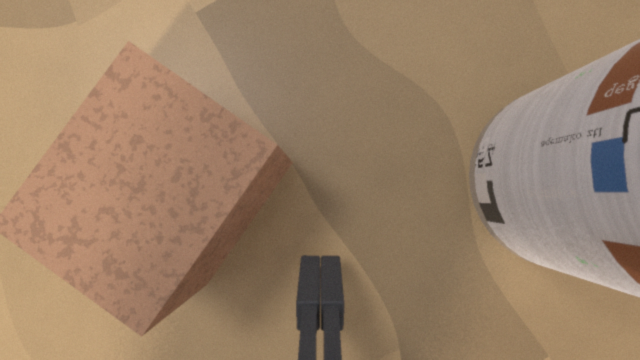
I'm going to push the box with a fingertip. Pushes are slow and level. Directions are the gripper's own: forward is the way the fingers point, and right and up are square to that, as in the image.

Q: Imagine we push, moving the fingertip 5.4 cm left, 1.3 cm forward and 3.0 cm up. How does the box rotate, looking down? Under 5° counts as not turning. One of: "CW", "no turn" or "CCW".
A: no turn

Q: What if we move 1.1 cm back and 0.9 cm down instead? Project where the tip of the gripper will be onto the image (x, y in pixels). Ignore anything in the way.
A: (320, 306)
